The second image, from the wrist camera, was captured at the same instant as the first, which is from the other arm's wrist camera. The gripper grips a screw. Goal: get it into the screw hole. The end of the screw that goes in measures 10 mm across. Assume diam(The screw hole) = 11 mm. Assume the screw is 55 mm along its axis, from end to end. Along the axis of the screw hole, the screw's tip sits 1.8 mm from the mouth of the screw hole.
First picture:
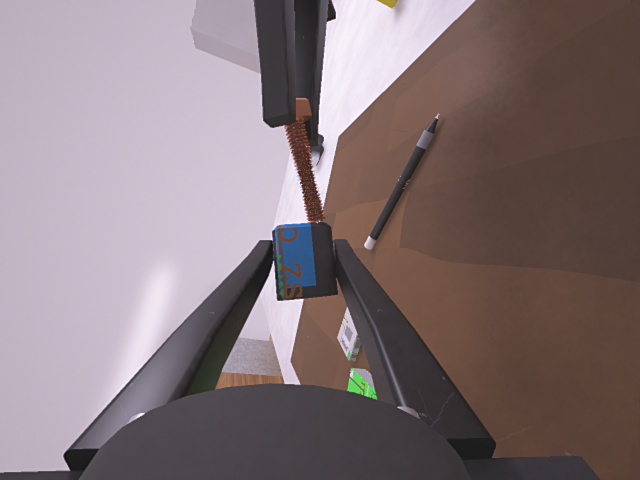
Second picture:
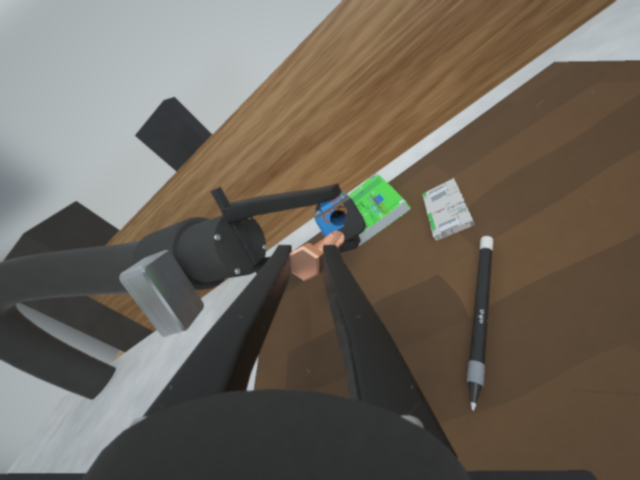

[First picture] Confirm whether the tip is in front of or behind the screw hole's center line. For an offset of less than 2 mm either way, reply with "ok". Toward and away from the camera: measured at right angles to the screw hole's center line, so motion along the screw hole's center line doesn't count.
In front
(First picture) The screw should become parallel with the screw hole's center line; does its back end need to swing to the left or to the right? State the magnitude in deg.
9° right
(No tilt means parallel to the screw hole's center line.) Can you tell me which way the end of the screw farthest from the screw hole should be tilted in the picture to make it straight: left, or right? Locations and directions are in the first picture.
Right
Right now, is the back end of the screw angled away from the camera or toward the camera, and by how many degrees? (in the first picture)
Toward the camera, 20 degrees
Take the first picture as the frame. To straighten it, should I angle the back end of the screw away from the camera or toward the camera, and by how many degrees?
Away from the camera, 20 degrees
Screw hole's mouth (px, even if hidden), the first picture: [293, 228]
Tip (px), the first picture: [316, 220]
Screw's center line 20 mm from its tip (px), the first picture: [307, 180]
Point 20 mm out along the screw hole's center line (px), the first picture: [290, 190]
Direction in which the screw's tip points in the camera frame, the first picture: [0.22, 0.95, 0.22]
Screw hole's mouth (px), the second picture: [338, 218]
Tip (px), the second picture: [337, 238]
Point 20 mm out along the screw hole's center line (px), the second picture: [340, 224]
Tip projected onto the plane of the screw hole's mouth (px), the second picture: [337, 237]
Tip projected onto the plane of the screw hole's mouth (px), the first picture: [317, 224]
